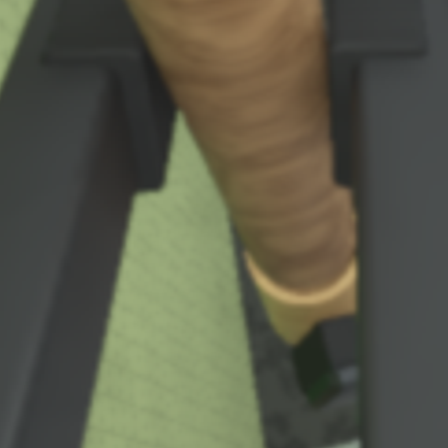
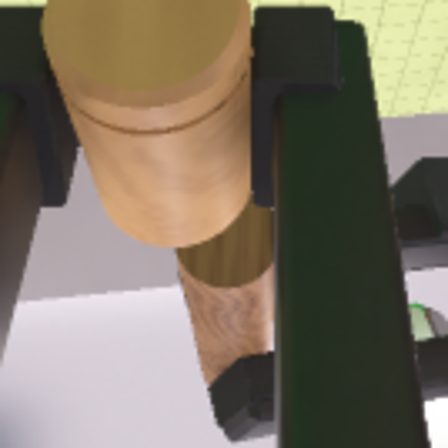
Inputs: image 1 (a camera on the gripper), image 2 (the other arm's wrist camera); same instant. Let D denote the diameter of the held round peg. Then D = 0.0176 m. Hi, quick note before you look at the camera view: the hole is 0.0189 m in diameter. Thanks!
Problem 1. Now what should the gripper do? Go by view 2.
Move the held round peg 6.6 mm left. Then slide it straight in.
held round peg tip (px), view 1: (301, 234)
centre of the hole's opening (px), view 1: (305, 244)
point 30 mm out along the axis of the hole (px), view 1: (293, 188)
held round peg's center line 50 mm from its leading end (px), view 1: (260, 103)
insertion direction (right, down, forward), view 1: [0.01, 0.47, 0.88]
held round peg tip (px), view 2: (227, 236)
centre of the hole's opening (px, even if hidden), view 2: (175, 173)
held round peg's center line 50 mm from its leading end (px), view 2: (232, 316)
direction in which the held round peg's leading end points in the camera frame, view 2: [0.01, -0.48, -0.88]
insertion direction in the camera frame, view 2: [0.00, -0.50, -0.87]
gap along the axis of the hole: 26.7 mm
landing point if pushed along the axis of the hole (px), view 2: (221, 168)
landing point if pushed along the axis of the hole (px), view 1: (310, 279)
